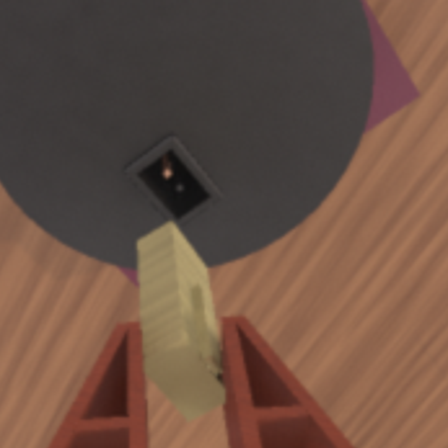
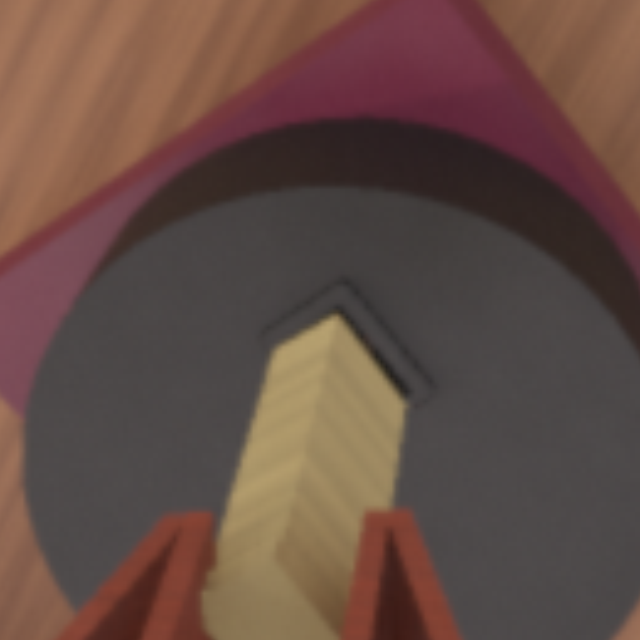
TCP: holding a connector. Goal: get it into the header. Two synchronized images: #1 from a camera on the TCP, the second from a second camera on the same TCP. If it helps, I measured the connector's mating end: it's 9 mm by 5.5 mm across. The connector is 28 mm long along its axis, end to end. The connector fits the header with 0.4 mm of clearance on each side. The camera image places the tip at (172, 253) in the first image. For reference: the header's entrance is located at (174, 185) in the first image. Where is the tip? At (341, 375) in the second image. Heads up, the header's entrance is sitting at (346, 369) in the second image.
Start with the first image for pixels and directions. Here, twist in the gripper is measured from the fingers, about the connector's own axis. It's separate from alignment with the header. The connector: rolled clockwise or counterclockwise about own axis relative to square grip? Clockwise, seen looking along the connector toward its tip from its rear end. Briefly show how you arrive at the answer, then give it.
Across its tip, its midline runs from (155, 263) to (189, 243)
Square in the fingers, that would run from (152, 254) to (192, 252)
So it's rolled about 31° counterclockwise
Final answer: counterclockwise
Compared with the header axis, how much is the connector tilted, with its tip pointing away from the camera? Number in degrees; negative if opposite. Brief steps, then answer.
If it were straight, the connector would be seen about 32° from end-on
It's seen about 31° from end-on
Its rear end leans 32 - 31 = 1° towards the camera, so its tip points away from the camera
Final answer: 1
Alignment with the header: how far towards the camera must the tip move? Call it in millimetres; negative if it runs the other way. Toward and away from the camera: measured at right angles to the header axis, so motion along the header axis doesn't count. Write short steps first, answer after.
The first image: tip at (172, 253), header at (174, 185)
The second image: tip at (341, 375), header at (346, 369)
Let g be the gap along the axis, d the offset away from the first image's camera, and s the offset to the right in the first image
s ≈ -1.8 mm
In the first image it looks 9.1 mm out along the axis: 0.46 g + 0.89 d + 0.01 s = 9.1
In the second image it looks 0.5 mm out along the axis: 0.53 g - 0.79 d + 0.32 s = 0.5
Solving: g = 9.8 mm, d = 5.2 mm
Final answer: 5.2
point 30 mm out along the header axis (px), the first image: (195, 305)
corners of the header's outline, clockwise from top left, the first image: (136, 173), (171, 148), (211, 196), (177, 220)
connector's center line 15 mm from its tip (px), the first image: (178, 314)
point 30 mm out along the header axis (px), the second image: (278, 619)
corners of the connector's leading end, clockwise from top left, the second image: (275, 347), (337, 312), (405, 402), (344, 436)
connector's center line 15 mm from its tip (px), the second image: (313, 502)
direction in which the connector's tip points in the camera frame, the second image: [-0.02, -0.32, 0.95]
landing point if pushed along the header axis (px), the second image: (359, 310)
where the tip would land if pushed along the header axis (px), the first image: (167, 218)
